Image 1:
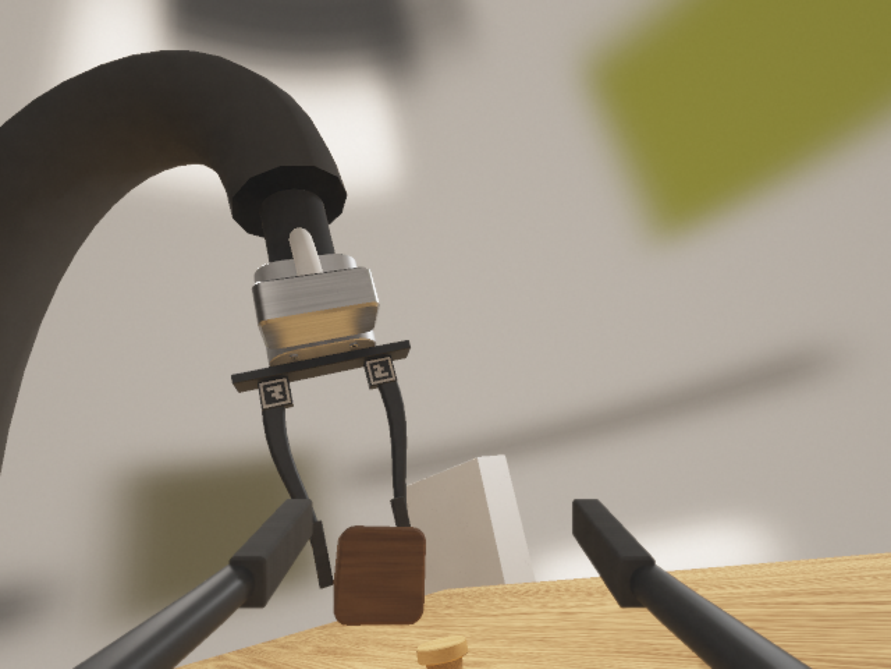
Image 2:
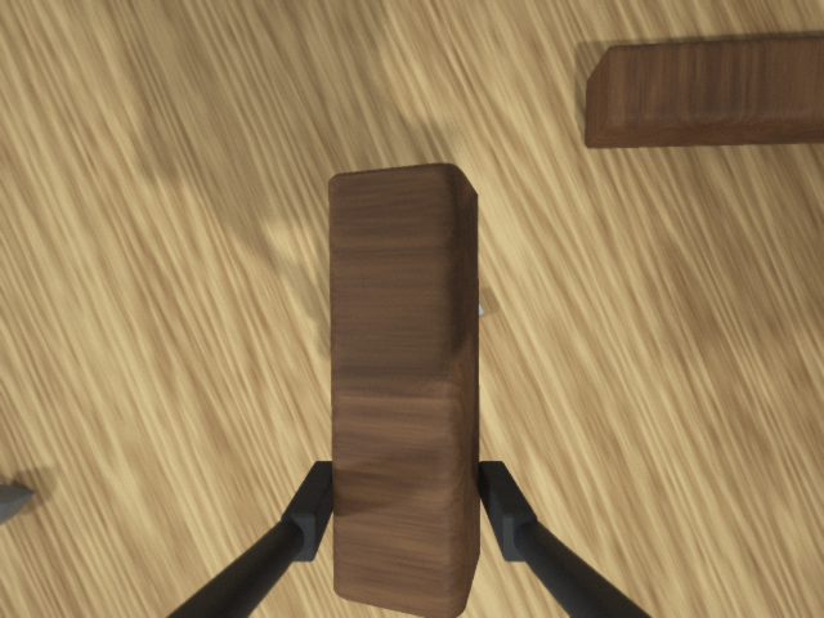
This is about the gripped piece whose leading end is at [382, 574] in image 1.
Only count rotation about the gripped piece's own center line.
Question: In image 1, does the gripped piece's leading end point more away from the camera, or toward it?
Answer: toward

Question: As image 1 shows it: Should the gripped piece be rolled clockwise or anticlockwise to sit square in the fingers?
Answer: anticlockwise
